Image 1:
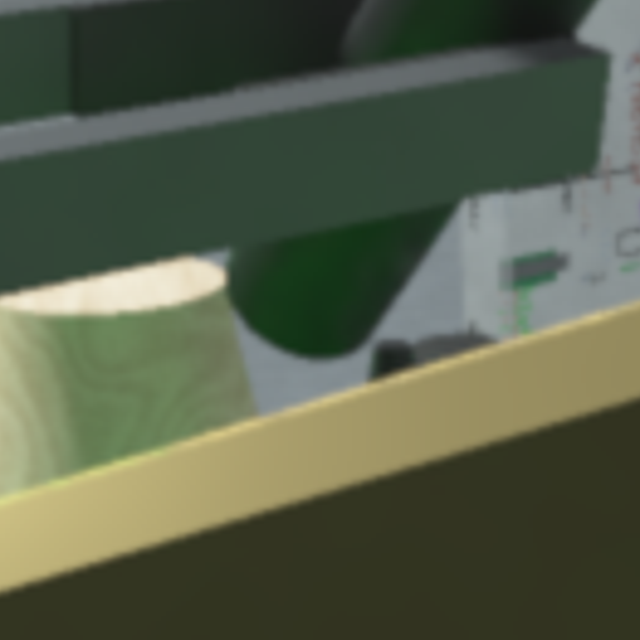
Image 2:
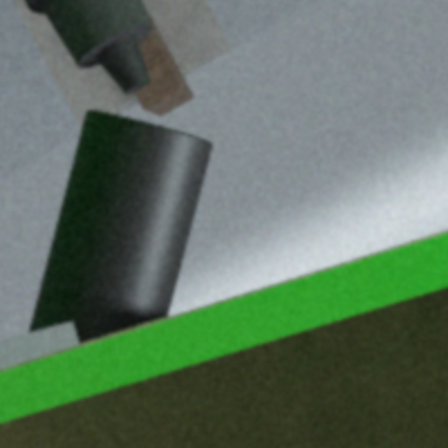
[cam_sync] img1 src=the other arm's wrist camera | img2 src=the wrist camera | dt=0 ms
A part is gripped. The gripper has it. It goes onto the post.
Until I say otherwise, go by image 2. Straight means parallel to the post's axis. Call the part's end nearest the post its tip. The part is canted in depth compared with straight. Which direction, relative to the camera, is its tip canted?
Toward the camera

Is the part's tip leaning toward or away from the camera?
It's leaning toward the camera.

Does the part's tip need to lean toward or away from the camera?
It needs to lean away from the camera.

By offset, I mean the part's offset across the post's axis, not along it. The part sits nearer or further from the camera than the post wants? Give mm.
Nearer, 11 mm.

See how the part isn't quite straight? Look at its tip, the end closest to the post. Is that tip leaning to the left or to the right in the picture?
Right

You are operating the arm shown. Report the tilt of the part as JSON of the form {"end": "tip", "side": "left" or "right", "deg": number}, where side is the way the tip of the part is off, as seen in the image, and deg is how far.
{"end": "tip", "side": "right", "deg": 43}

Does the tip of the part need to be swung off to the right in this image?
No.

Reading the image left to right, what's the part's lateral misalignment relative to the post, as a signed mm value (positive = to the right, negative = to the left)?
-1 mm

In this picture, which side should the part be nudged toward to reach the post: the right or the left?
It should be nudged toward the right.

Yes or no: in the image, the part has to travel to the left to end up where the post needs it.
No
